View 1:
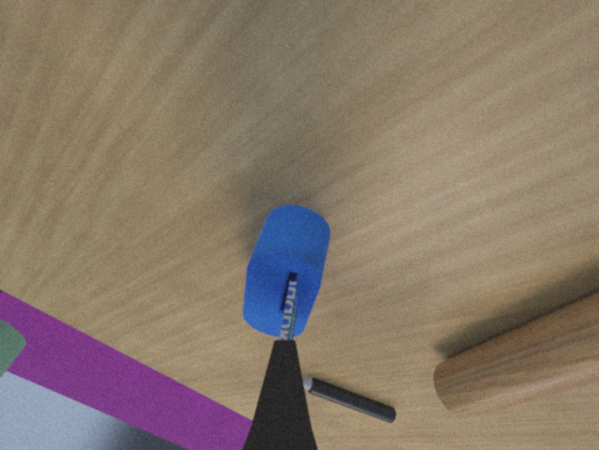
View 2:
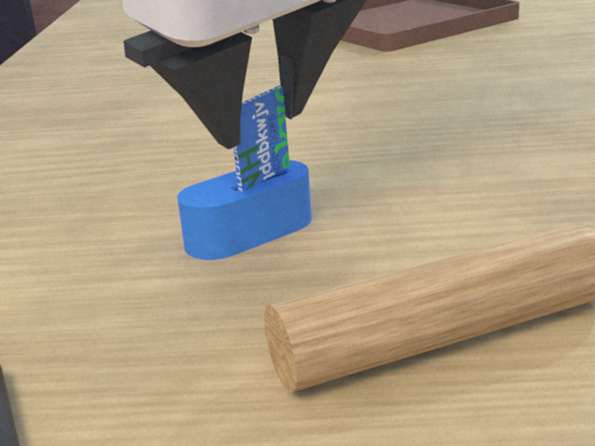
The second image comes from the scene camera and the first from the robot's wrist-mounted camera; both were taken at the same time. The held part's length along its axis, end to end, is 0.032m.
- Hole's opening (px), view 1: [287, 294]
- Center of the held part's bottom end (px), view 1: [293, 299]
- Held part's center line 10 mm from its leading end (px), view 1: [288, 328]
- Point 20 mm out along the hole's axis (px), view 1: [272, 351]
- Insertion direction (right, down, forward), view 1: [0.21, -0.70, 0.68]
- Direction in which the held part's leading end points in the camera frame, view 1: [0.14, -0.77, 0.62]
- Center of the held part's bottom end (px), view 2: [264, 178]
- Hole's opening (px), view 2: [261, 179]
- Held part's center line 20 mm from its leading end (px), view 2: [259, 128]
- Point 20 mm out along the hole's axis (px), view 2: [257, 127]
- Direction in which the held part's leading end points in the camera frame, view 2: [0.08, 0.85, 0.53]
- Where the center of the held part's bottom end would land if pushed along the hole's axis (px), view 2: [265, 181]
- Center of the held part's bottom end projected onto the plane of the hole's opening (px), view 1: [294, 296]
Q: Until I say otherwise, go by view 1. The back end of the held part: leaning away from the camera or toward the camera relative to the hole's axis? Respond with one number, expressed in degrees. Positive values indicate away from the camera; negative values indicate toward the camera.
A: 4.4
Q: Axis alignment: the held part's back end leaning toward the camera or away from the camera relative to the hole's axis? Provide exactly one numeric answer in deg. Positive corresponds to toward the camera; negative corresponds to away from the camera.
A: -4.4
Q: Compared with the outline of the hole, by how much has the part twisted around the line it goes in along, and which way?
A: Anticlockwise, 8.2°.
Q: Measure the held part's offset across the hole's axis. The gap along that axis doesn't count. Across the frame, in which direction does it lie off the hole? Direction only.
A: right
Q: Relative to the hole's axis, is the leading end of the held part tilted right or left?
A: Left
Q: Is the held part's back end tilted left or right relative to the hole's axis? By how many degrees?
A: Right, 4.6 deg
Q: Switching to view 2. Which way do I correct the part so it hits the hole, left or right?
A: left
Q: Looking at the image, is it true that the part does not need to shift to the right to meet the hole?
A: Yes
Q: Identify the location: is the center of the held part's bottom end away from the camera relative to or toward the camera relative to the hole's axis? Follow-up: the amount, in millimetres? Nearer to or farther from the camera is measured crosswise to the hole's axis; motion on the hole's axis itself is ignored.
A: Toward, 2.0 mm
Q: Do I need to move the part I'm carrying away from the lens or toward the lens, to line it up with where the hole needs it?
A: I need to move it away from the lens.
